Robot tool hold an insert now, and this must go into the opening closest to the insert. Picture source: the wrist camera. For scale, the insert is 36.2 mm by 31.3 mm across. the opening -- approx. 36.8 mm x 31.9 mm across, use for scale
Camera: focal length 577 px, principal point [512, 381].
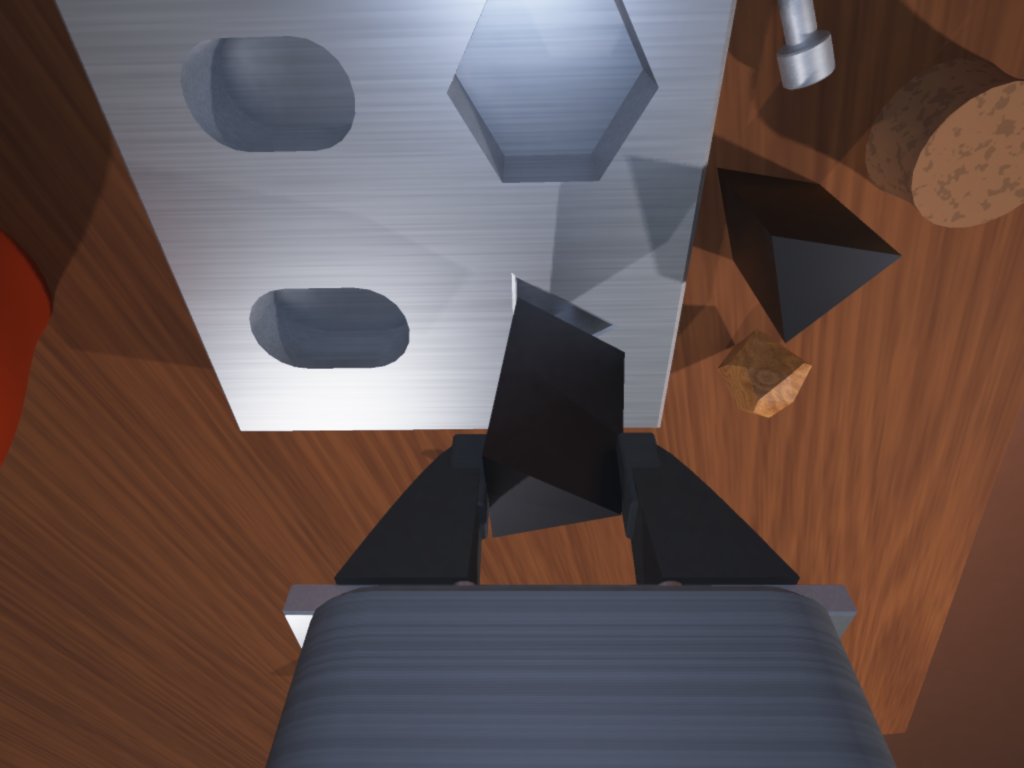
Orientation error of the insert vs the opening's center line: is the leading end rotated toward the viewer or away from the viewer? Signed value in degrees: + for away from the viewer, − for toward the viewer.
-8.1

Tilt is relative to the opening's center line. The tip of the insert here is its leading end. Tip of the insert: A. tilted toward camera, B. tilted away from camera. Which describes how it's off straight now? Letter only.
A

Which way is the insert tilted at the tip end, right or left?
Right

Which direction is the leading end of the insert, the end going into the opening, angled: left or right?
right

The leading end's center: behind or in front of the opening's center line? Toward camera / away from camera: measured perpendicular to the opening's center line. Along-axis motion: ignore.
In front

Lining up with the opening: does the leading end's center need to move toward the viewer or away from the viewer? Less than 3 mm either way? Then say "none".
Away

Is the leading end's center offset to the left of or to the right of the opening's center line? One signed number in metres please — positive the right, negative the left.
0.001

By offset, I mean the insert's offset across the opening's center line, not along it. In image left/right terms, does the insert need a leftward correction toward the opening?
Yes
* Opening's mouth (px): [548, 327]
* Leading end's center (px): [553, 347]
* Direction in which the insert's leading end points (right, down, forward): [0.14, -0.72, 0.67]
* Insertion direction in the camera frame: [0.02, -0.62, 0.79]
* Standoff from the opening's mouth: 0.019 m
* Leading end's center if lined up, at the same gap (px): [550, 362]
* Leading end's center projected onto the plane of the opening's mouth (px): [551, 312]
